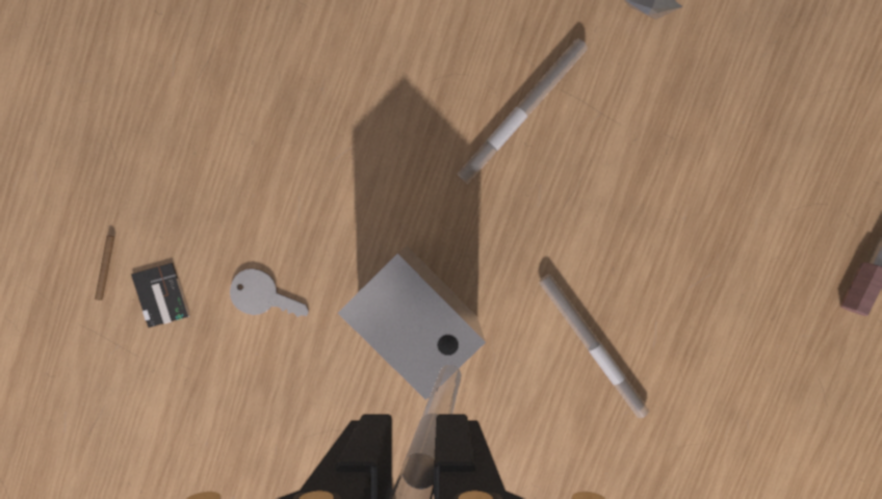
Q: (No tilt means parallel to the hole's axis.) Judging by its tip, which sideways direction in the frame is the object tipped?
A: Right

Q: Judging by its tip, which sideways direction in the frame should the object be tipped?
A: Left

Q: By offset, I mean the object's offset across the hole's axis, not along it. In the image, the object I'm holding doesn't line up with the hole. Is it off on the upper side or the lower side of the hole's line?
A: upper
